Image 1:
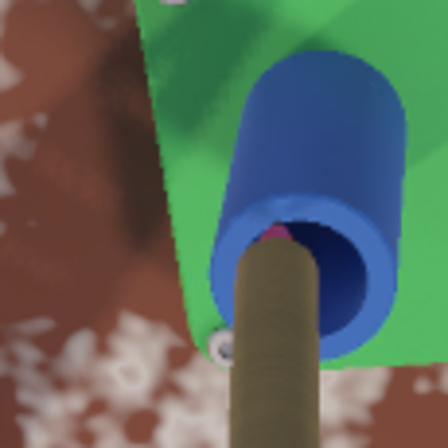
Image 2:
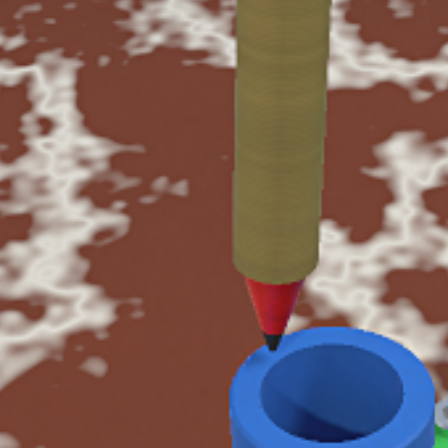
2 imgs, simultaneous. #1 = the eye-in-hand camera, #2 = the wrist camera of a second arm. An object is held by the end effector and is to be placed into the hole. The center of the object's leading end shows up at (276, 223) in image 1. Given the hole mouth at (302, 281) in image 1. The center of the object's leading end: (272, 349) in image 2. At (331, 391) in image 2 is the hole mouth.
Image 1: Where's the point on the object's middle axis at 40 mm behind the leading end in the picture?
(274, 414)
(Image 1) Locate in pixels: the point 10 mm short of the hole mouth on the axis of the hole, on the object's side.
(296, 324)
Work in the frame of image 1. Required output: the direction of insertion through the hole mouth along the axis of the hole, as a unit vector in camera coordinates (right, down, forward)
[0.06, -0.61, 0.79]
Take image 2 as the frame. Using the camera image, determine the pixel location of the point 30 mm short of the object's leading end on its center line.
(280, 105)
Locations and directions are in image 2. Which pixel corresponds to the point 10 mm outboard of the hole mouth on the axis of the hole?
(329, 317)
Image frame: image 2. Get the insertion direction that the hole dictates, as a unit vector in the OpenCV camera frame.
[0.03, 0.78, 0.63]
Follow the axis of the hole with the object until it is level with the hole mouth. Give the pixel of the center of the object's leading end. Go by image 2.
(273, 358)
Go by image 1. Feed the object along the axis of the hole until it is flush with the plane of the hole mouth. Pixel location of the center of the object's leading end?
(277, 218)
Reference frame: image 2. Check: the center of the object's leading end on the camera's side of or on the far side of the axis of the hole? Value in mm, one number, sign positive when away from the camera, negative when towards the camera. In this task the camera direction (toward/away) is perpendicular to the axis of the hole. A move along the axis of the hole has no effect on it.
5
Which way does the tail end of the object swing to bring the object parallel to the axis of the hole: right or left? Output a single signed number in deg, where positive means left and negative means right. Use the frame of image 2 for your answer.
4
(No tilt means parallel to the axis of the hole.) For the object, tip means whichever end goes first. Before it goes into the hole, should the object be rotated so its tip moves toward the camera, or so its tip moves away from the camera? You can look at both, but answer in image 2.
It should be rotated so its tip moves away from the camera.
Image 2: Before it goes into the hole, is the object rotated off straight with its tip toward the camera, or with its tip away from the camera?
It's rotated with its tip toward the camera.
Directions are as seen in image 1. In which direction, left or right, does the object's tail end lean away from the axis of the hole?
right
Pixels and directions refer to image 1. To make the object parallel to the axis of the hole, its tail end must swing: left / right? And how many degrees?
left, 4°
